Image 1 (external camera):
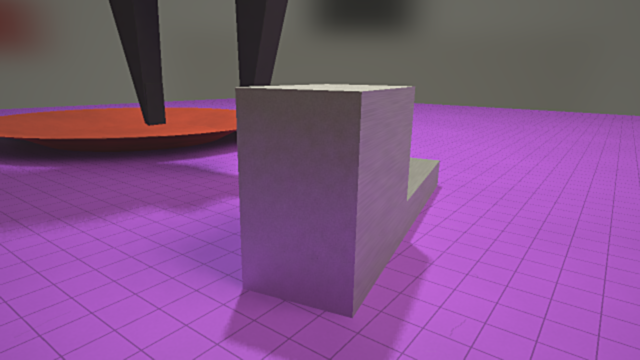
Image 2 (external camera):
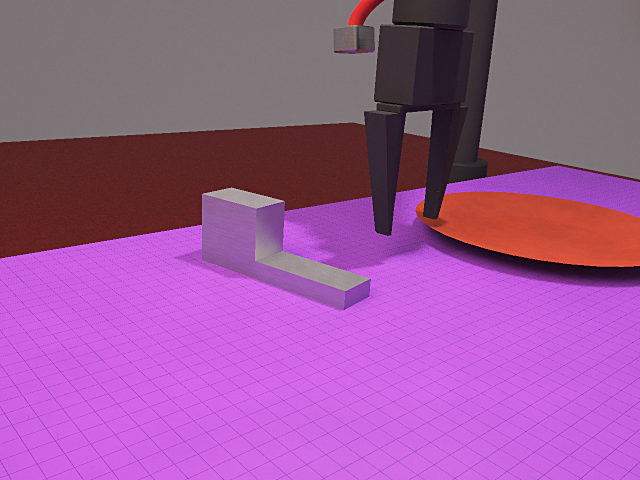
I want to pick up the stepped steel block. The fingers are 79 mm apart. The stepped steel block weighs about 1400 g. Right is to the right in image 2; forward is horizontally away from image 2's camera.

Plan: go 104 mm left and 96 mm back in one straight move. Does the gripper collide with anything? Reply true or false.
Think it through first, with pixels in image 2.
Path of the gripper's tip: [407, 225] to [294, 252]
Height above the table: 27 mm to 27 mm
Nothing is in the way.
Answer: false
